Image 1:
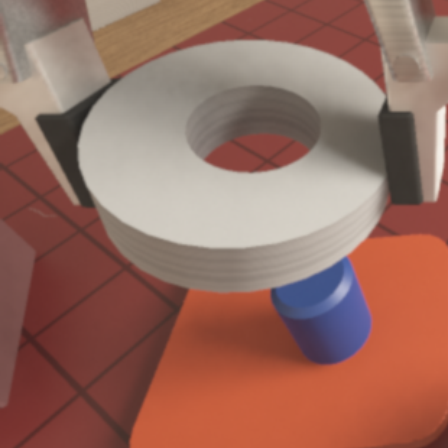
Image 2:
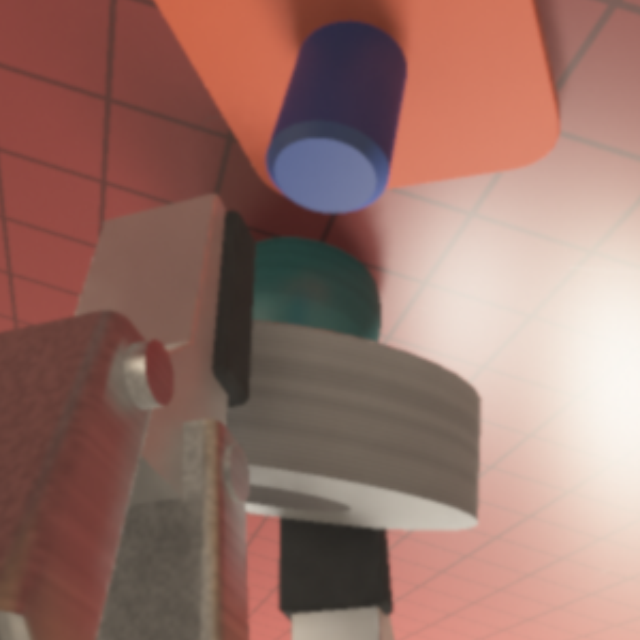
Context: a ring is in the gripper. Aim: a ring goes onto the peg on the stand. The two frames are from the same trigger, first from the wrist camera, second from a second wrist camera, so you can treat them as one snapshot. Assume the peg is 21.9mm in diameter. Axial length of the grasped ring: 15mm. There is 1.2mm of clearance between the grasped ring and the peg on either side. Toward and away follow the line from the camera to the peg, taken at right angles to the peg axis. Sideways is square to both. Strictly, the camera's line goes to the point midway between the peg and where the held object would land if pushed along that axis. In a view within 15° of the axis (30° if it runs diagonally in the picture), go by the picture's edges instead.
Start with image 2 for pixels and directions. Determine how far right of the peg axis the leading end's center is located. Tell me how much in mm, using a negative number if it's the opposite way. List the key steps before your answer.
Leading end at (274, 384), peg at (324, 177)
Gap along the axis ≈ 41.5 mm
Pushed straight on, it lands at (326, 176)
Its miss has a component of 1.3 px right
Scale that way ≈ 5.8 px/mm
Offset = 1.3 / 5.8 = 0.2 mm
Answer: 0.2

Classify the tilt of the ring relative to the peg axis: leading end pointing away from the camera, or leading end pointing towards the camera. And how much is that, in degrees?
towards, 15 degrees

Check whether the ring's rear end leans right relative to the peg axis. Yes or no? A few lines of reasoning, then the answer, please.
Leading end at (274, 384)
10 mm back along its center line: (264, 456)
If it were straight, that would be at (258, 449)
The difference has a component of 8.0 px right
At about 7.49 px/mm, that's 8.0 / 7.49 = 1.1 mm
Its rear end leans asin(1.1 / 10) = 6° that way, so its leading end points left
Answer: yes
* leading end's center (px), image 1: (260, 174)
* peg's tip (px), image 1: (310, 277)
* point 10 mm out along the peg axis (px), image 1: (300, 256)
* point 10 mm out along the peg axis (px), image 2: (313, 219)
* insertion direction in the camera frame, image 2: [0.23, -0.77, 0.60]
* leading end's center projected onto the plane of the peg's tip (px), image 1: (310, 275)
